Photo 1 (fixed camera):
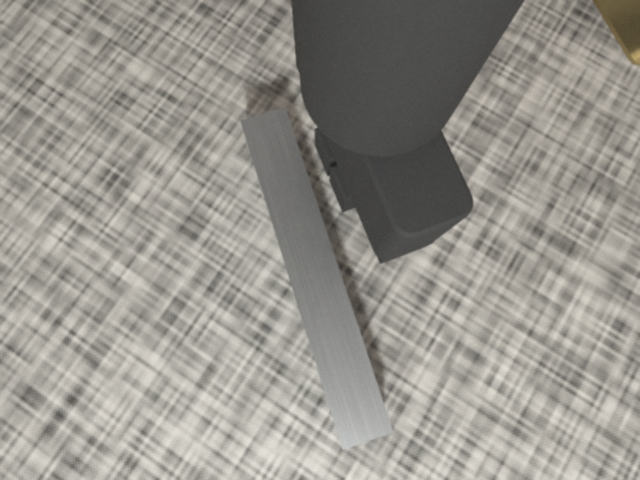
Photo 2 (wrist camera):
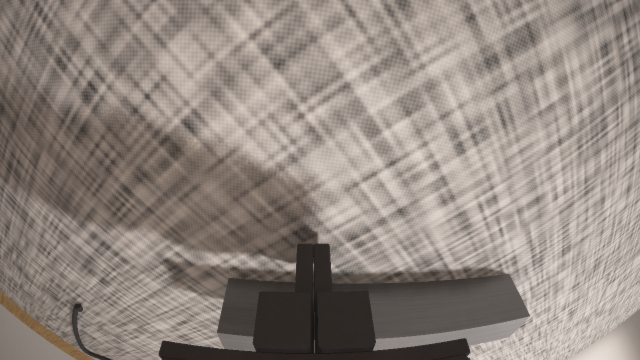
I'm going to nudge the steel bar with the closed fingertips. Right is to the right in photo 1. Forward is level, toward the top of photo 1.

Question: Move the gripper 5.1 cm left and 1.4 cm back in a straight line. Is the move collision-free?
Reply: No.
